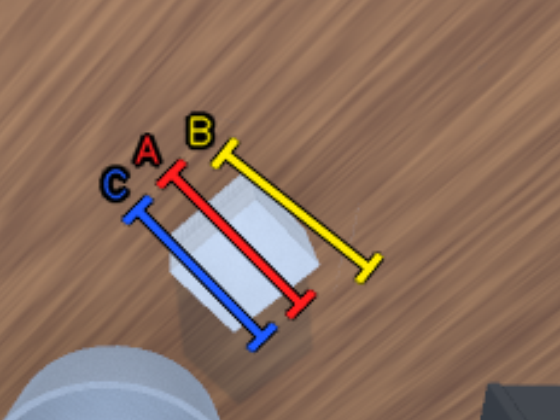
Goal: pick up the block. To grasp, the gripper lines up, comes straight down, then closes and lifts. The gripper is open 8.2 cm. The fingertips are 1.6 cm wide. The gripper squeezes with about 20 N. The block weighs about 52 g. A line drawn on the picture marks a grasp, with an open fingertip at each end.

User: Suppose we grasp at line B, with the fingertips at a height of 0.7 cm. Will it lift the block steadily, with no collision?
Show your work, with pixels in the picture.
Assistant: Open fingertips: [224, 153] and [369, 268]
Way in: clear.
The fingers overlap it by 2.8 cm from their tips.
They meet a corner or a slope.
That's too steep for friction to hold.
Answer: No.
